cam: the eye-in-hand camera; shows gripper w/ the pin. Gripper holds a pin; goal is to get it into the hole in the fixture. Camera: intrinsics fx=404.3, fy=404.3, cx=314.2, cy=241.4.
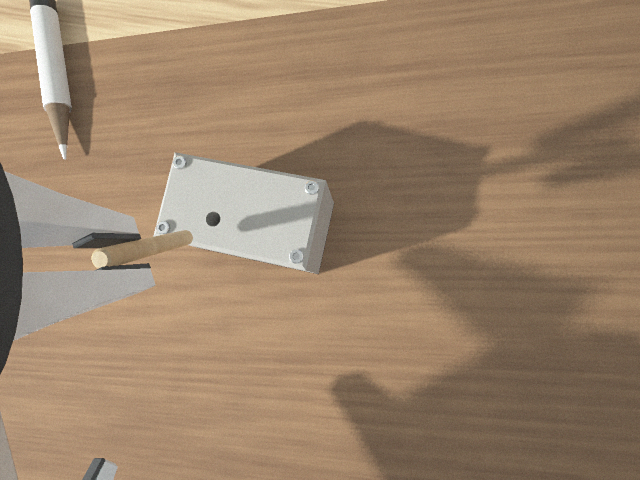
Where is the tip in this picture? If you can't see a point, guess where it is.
(186, 237)

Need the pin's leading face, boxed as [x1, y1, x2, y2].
[181, 231, 191, 243]

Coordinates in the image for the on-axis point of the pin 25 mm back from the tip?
(157, 244)

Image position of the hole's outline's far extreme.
(206, 216)

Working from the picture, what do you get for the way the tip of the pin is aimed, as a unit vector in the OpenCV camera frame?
[0.15, -0.13, 0.98]

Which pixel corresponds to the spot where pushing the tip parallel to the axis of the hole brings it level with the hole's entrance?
(197, 240)

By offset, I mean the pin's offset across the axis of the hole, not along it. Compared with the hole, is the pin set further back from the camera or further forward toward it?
Further back

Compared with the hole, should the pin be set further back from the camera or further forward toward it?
Further forward

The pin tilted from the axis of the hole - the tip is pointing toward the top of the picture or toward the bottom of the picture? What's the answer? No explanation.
Up

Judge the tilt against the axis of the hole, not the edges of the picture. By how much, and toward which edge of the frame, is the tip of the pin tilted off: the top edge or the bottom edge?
14° toward the top edge
